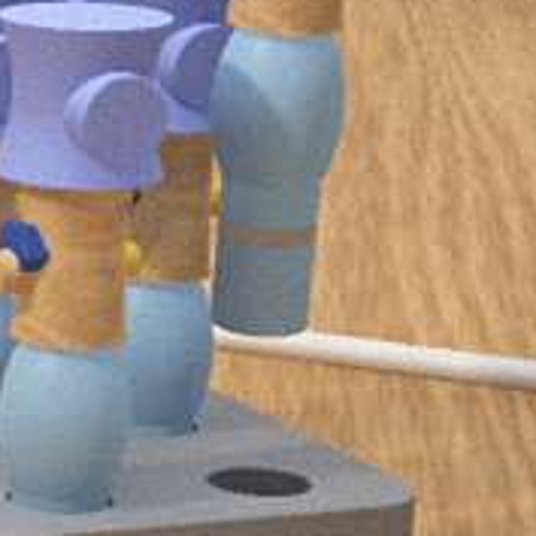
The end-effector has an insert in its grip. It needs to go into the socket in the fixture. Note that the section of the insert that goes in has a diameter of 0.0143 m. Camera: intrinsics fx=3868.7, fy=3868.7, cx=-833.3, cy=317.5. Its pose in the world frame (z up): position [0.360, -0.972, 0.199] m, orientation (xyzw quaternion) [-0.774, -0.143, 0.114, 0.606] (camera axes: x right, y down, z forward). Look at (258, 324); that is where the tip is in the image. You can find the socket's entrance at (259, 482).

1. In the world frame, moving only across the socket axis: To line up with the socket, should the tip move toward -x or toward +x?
+x
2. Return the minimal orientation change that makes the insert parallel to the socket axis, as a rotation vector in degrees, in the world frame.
[-3, -1, 0]
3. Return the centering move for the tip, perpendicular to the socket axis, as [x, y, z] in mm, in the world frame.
[1.9, -3.0, 0.0]
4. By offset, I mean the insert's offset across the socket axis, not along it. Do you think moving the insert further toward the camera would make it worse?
No
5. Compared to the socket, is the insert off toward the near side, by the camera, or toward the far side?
Toward the far side, 3.2 mm.
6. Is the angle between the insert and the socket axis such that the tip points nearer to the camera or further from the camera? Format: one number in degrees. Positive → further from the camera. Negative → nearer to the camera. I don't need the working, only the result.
3
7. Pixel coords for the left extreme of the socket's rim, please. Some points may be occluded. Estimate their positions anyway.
(206, 478)
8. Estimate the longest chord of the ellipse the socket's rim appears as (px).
107
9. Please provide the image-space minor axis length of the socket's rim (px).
28
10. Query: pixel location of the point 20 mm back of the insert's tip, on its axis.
(270, 195)
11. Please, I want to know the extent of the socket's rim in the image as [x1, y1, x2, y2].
[206, 468, 312, 496]
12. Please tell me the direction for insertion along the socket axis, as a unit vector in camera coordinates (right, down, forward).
[0.00, 0.97, 0.24]
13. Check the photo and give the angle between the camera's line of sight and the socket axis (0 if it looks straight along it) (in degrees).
74
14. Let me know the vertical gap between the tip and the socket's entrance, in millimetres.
23.5
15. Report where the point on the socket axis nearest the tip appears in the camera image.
(269, 330)
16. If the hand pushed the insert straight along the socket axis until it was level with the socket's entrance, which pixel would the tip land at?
(248, 475)
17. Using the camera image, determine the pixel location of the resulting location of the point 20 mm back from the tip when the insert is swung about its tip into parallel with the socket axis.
(267, 193)
